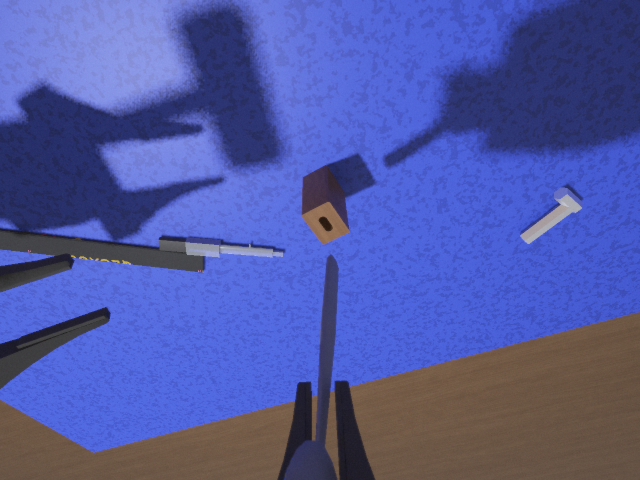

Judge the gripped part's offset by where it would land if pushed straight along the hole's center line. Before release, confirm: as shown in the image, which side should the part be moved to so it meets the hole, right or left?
Left

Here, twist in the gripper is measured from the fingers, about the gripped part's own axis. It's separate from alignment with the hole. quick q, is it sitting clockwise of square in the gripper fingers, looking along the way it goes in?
no

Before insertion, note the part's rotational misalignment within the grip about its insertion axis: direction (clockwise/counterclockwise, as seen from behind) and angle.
Counterclockwise, 29°

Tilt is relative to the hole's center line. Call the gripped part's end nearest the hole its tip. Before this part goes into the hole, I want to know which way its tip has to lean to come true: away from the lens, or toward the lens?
Toward the lens

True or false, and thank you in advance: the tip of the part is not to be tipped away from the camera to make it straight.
True

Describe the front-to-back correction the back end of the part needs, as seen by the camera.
Leaning away from the camera

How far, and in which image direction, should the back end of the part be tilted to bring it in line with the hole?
5° to the right

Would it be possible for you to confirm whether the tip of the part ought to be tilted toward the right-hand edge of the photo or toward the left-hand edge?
It ought to be tilted toward the left-hand edge.

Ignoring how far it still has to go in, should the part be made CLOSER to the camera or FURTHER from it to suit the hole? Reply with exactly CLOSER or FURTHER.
FURTHER
